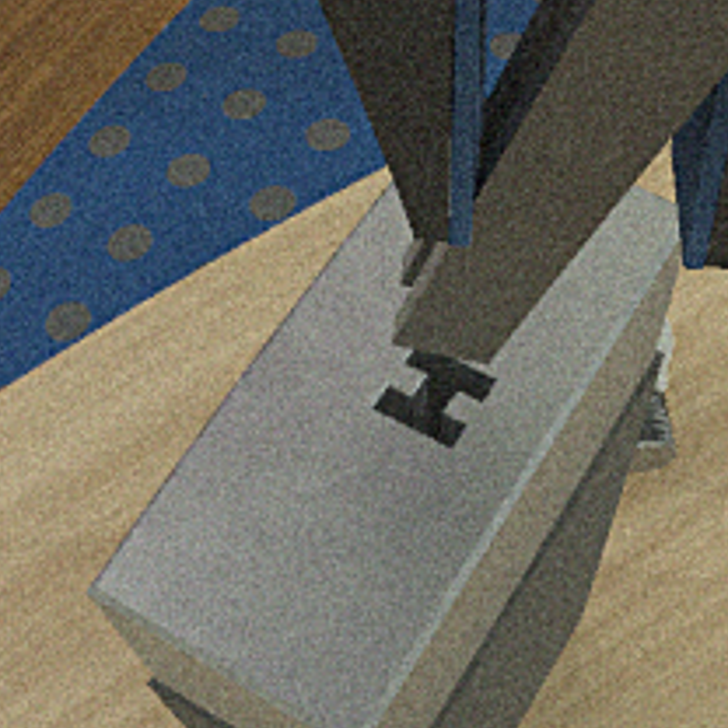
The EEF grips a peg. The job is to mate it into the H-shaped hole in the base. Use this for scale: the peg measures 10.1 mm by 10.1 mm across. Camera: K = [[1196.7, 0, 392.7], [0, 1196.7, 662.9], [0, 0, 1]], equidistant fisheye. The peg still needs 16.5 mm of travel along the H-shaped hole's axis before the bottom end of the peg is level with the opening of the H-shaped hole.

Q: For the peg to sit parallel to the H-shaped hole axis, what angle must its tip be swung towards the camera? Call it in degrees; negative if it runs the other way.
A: 8.1
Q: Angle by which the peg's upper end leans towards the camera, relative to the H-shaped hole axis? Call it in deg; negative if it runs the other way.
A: 8.1
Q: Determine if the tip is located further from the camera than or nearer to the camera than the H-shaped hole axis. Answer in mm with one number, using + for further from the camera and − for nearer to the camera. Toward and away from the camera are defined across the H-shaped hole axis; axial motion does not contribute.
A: 0.1
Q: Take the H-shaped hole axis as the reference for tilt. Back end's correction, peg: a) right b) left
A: b
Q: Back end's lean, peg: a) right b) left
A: a
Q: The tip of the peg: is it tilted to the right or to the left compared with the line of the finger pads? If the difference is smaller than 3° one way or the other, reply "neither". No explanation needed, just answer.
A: Left
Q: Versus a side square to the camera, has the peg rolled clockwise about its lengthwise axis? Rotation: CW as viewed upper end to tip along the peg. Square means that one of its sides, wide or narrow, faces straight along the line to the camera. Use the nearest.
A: No
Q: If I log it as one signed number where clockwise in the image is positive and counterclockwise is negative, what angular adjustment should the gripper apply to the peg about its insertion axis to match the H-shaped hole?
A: 25.2°
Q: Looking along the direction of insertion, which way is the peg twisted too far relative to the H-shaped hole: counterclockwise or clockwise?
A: counterclockwise
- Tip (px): (444, 312)
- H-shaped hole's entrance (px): (435, 392)
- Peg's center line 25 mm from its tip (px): (522, 191)
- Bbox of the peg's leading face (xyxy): [392, 260, 494, 366]
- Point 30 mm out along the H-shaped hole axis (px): (430, 234)
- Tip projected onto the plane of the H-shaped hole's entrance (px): (445, 391)
